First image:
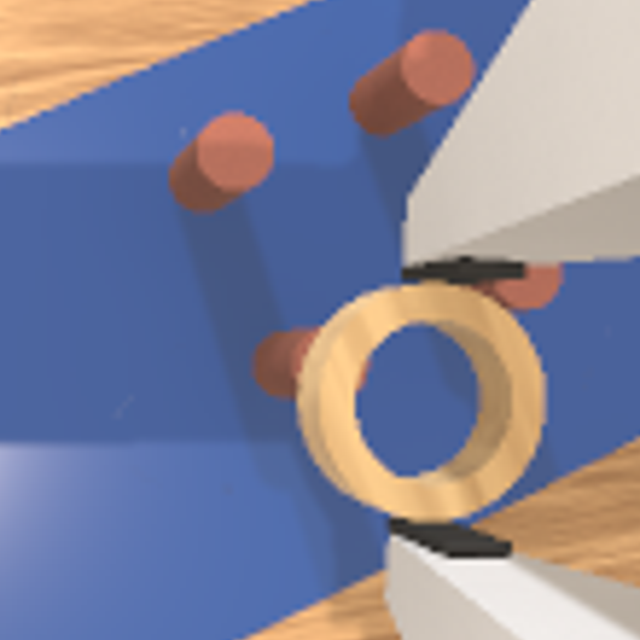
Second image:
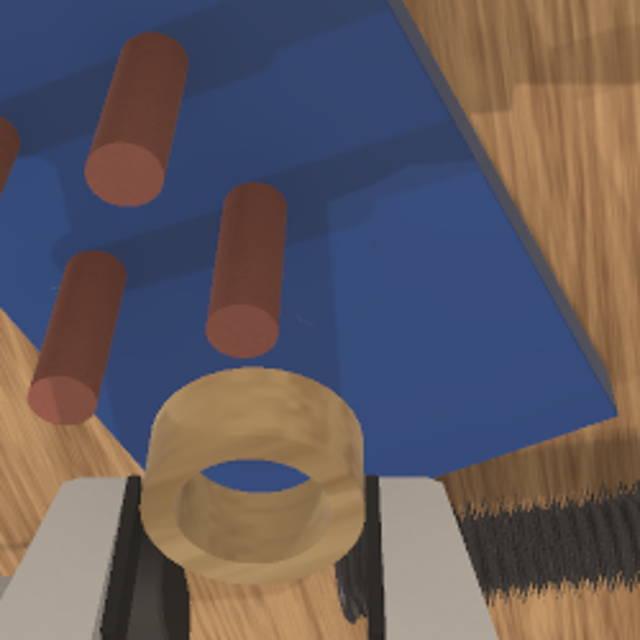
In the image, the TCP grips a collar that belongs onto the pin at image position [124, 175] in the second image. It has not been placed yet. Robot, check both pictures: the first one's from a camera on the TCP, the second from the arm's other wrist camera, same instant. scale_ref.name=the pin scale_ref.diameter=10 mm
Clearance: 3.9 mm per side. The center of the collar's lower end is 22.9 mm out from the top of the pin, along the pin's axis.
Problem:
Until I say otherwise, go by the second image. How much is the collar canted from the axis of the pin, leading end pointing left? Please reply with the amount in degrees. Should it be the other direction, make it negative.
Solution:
+1

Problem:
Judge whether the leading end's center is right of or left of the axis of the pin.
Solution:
Right

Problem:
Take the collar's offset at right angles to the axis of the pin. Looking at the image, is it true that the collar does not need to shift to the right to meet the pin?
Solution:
Yes

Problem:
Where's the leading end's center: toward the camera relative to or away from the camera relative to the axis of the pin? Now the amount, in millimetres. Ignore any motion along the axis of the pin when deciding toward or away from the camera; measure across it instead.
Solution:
Away, 19.4 mm

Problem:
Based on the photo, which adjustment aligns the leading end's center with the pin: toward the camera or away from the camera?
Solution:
Toward

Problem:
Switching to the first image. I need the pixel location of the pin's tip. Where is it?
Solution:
(527, 272)

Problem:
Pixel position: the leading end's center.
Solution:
(406, 398)

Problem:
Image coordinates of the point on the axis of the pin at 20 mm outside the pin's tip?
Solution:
(588, 262)

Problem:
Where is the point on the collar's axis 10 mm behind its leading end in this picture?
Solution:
(434, 402)

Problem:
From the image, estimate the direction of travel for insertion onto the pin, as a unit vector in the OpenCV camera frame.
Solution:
[-0.21, -0.03, 0.98]

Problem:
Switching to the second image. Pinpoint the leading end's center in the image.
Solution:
(257, 443)

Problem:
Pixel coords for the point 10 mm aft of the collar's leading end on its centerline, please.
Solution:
(252, 511)

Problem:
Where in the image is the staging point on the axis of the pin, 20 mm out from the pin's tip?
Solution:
(96, 280)

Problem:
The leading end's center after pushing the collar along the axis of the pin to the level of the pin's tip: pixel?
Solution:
(268, 312)

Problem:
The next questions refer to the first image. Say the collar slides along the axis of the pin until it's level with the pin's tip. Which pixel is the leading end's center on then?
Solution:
(355, 394)
